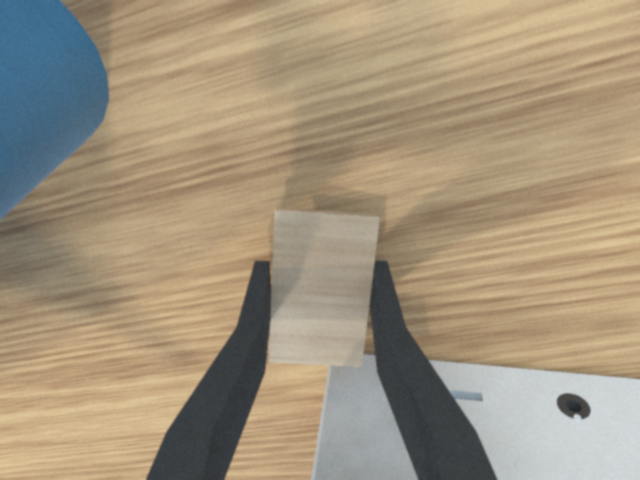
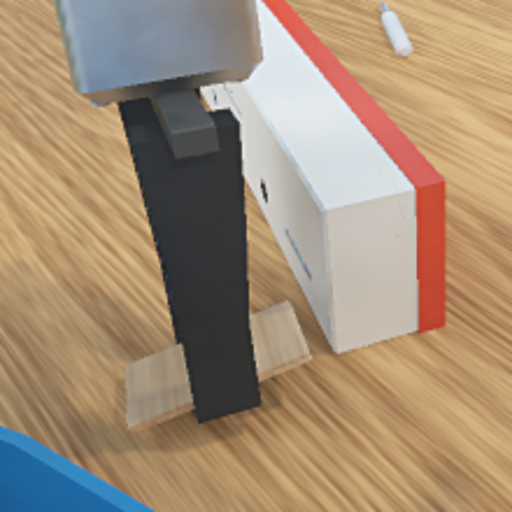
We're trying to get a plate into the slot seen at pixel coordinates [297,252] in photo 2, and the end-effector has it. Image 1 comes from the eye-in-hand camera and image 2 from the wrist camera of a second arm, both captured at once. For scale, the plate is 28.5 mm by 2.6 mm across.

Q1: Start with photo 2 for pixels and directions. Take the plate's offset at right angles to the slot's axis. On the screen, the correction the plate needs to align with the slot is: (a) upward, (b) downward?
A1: (a) upward

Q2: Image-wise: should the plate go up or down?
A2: Up

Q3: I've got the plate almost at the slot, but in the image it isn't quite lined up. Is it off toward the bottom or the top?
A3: bottom

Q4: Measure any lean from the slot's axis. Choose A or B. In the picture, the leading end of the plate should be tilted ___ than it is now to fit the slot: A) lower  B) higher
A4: A

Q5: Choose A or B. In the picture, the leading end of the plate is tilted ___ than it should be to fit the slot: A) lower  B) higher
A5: B

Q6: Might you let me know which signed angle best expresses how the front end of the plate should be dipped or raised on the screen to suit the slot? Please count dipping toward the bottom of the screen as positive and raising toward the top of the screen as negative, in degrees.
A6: +7°

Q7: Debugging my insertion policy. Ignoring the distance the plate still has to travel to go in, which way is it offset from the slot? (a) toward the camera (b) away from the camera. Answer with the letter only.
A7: a

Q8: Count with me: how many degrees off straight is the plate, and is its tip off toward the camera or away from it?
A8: 9 degrees, toward the camera.

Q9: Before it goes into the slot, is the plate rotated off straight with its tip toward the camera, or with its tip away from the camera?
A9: It's rotated with its tip toward the camera.

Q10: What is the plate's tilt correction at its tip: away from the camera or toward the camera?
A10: The tip needs 9° away from the camera.
